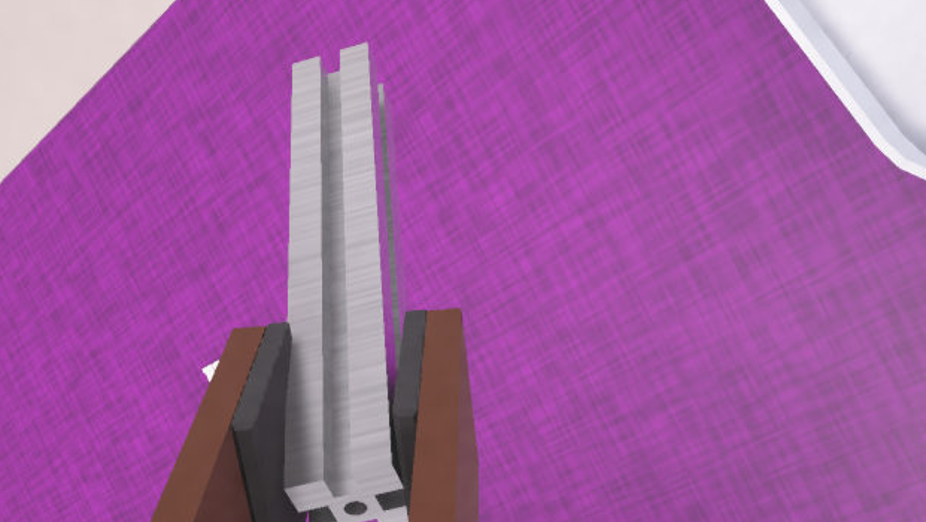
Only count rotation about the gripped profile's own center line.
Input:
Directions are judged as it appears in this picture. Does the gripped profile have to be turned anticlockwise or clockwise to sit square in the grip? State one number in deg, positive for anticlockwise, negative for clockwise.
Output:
-9
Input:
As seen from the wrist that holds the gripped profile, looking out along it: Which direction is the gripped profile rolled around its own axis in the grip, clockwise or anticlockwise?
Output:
Anticlockwise
